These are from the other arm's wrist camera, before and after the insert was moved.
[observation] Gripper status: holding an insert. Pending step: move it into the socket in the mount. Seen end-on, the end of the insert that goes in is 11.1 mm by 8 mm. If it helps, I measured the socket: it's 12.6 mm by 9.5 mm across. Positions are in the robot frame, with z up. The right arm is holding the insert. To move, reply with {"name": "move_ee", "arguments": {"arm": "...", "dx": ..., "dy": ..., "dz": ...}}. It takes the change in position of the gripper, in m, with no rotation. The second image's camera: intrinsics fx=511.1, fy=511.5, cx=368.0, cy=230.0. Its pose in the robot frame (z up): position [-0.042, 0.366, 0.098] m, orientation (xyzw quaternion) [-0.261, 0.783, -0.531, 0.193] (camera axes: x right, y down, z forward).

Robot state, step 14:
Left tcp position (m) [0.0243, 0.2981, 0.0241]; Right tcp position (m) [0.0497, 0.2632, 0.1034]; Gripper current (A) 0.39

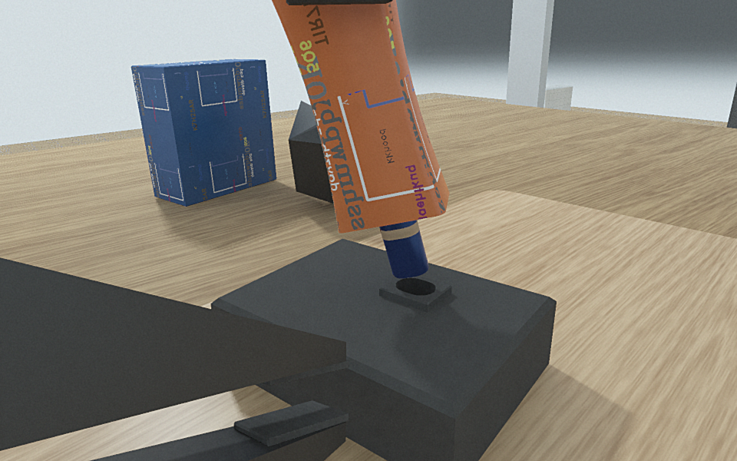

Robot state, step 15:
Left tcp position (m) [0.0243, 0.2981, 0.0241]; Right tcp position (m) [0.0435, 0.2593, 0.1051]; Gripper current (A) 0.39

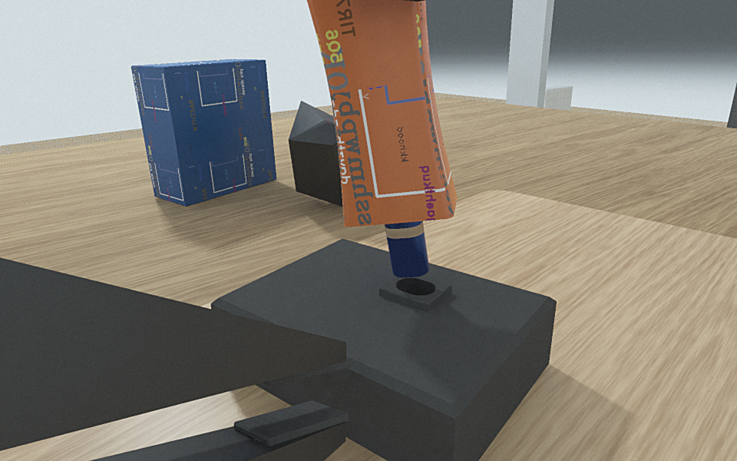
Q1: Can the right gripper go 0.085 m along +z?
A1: {"name": "move_ee", "arguments": {"arm": "right", "dx": 0.0000, "dy": 0.0000, "dz": 0.0850}}

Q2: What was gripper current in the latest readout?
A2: 0.39 A

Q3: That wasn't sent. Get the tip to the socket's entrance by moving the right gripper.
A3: {"name": "move_ee", "arguments": {"arm": "right", "dx": -0.0015, "dy": -0.0001, "dz": -0.0046}}
